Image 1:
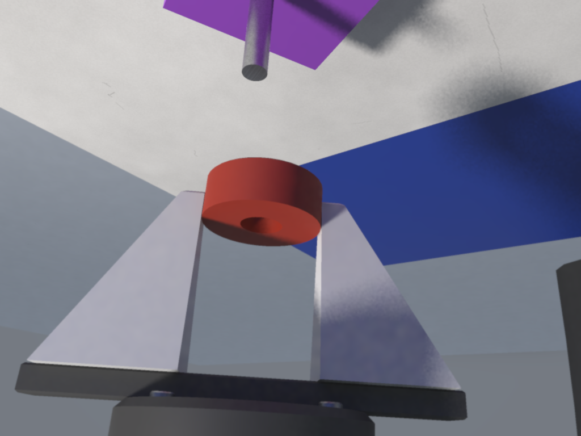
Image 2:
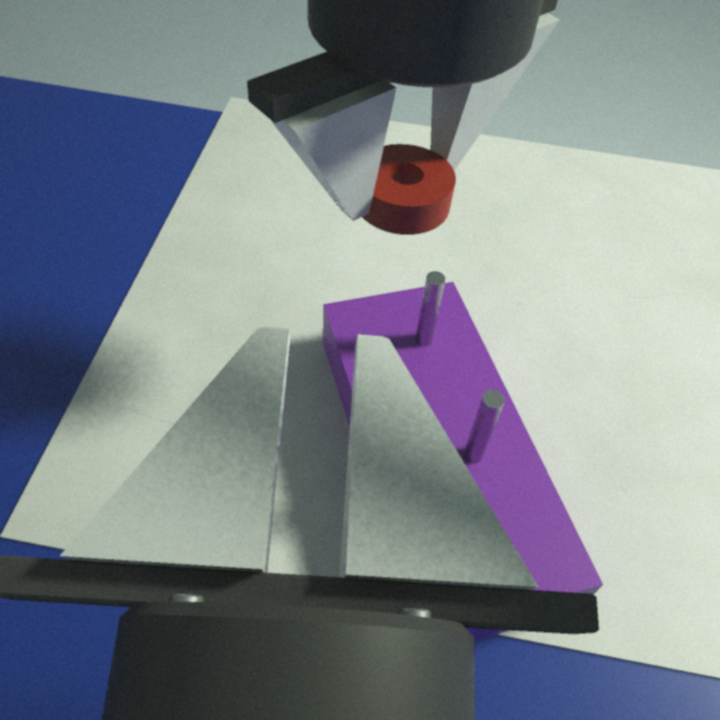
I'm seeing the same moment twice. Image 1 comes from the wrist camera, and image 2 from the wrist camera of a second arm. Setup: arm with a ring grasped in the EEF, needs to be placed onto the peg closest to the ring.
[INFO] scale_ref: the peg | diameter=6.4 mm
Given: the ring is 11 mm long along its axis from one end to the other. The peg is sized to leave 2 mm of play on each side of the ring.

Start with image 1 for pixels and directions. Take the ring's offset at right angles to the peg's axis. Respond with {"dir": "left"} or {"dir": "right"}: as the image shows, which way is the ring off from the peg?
{"dir": "right"}

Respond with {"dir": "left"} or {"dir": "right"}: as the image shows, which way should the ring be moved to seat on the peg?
{"dir": "left"}

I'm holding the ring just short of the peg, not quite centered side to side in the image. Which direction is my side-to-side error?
Rightward.

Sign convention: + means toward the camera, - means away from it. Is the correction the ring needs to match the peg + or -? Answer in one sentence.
The correction is +.

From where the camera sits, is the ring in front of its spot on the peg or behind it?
behind

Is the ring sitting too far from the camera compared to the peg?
Yes
